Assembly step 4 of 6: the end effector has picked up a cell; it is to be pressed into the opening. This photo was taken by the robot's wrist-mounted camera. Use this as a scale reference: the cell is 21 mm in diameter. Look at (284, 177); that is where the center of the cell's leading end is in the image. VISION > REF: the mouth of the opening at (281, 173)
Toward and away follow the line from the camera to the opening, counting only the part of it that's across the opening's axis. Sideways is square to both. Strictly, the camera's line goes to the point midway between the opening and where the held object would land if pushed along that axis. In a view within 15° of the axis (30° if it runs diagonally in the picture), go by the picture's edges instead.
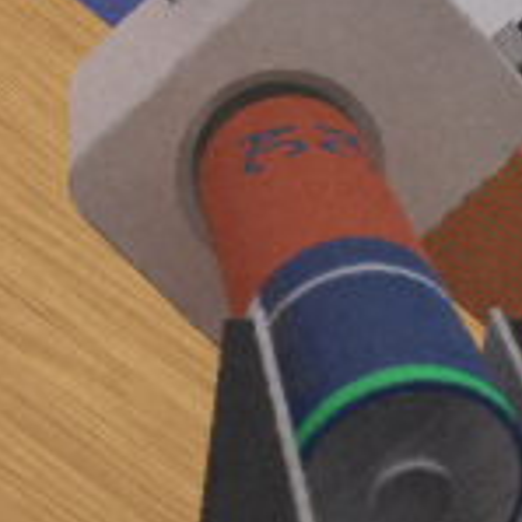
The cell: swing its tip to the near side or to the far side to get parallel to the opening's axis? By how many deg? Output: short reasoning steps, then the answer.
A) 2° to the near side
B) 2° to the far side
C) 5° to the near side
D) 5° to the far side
Tip at (284, 177)
50 mm back along its center line: (365, 377)
If it were straight, that would be at (349, 334)
The difference has a component of 46.4 px to the far side
At about 9.85 px/mm, that's 46.4 / 9.85 = 4.7 mm
Its tail end leans asin(4.7 / 50) = 5° that way, so its tip points to the near side
So: D
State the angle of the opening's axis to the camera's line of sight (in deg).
18
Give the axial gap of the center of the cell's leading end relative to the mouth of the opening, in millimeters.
1.0
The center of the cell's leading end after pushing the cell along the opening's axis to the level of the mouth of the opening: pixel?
(283, 175)
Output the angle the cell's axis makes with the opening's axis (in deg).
5
